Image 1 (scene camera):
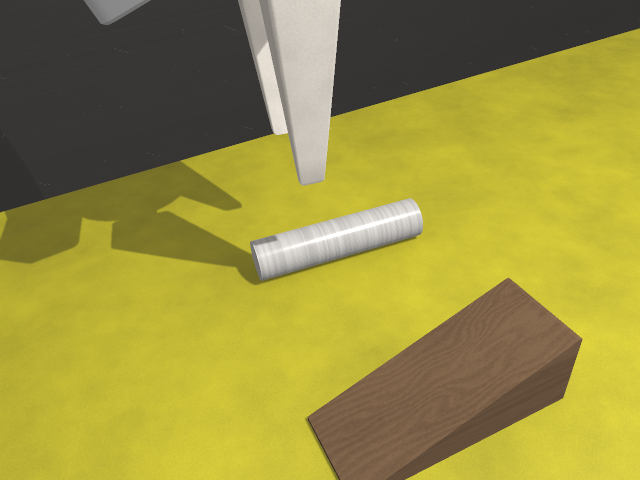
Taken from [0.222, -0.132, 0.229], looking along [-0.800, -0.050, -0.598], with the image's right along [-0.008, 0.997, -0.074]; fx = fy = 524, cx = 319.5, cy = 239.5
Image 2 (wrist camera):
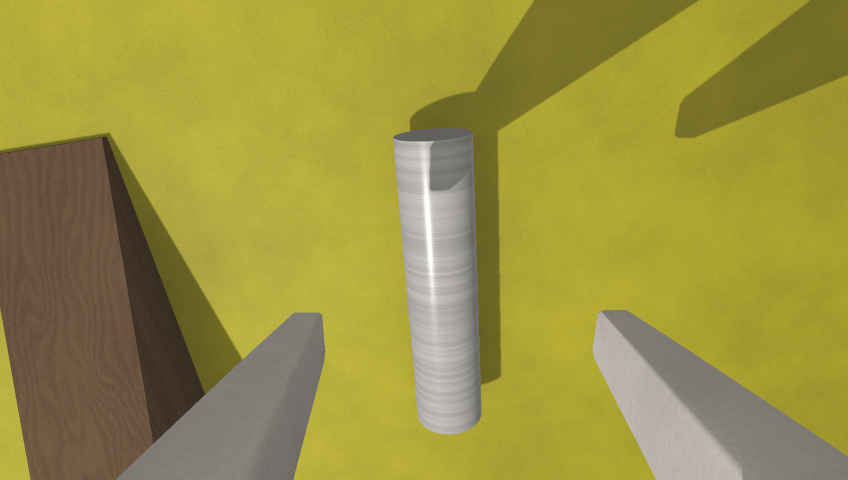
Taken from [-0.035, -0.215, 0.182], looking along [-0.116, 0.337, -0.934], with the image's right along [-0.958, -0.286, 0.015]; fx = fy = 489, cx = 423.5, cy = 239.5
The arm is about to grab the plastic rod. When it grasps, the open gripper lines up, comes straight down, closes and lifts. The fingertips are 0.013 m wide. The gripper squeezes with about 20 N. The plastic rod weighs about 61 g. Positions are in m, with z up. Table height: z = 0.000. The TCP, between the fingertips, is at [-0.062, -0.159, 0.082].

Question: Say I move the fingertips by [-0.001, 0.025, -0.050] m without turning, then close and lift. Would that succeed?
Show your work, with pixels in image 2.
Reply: Open fingertips: [337, 317] and [520, 316]
Their height above the table: 0.032 m
Way in: clear.
Between the pads: nothing. They close 0.005 m short of it.
Answer: No.
